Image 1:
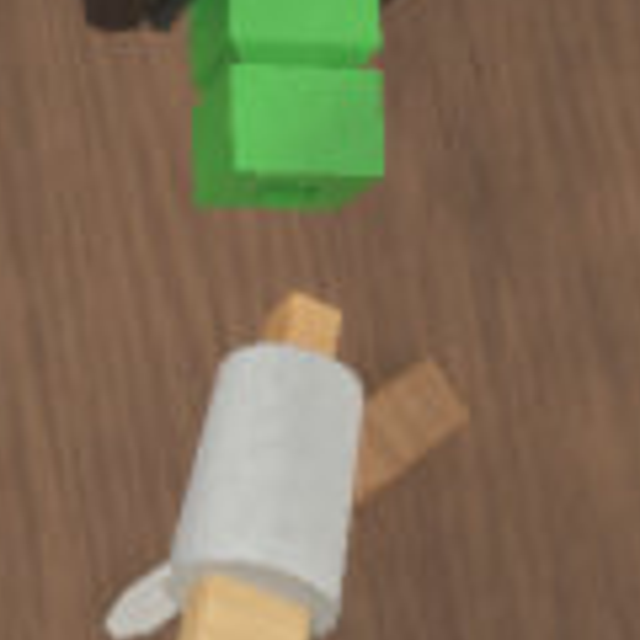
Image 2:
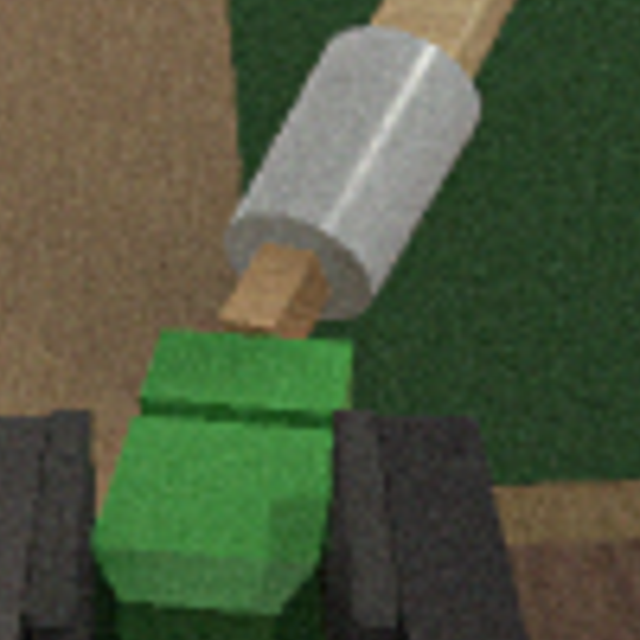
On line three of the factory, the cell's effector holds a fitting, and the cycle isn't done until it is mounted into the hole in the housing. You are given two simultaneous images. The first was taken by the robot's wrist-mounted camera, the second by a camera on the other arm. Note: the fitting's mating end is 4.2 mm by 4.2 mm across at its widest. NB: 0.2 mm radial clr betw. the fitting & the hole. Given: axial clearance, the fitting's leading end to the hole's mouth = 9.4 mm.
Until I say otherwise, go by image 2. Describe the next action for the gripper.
Tilt the fitting's rear end 14° left and 27° farther from the camera, pivoting on its leading end. Roll it 10° counterclockwise, as seen from its rear end. Move the fitting 1 mm right and 1 mm closer to the camera. Then push it straight in.
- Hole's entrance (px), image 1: (286, 192)
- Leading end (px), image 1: (305, 313)
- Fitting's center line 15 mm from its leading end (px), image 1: (273, 476)
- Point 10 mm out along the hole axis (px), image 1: (289, 320)
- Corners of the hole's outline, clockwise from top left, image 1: (249, 198), (266, 184), (324, 186), (305, 199)
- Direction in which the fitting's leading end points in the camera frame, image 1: [0.19, -0.86, 0.48]
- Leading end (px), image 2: (254, 343)
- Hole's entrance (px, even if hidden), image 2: (256, 417)
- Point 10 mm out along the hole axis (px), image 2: (275, 336)
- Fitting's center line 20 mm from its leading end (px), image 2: (371, 137)
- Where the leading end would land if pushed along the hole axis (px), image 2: (234, 419)
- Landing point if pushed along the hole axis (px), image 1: (301, 193)
